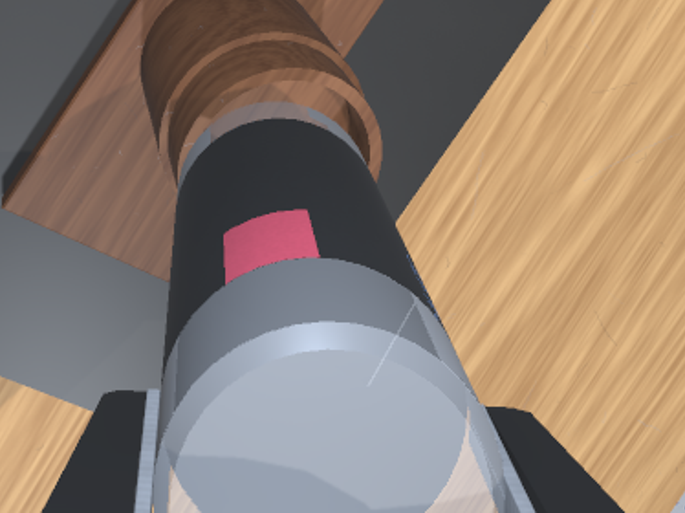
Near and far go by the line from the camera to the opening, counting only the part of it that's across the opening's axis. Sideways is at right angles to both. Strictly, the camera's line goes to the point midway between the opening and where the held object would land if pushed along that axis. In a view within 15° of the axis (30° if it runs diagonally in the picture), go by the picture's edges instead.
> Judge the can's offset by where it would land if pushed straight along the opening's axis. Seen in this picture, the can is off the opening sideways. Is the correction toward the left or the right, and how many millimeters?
Toward the right, 4.3 mm

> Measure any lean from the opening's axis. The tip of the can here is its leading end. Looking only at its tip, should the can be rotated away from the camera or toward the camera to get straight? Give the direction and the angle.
Toward the camera, 14°

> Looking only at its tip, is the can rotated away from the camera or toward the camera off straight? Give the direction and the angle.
Away from the camera, 14°

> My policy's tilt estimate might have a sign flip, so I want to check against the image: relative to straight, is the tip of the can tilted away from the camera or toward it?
The tip is tilted away from the camera.

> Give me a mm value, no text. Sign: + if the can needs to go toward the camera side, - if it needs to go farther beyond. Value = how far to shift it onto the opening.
-7.7

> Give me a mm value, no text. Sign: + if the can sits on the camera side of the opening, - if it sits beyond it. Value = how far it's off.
7.7

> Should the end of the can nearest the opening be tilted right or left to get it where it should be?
left
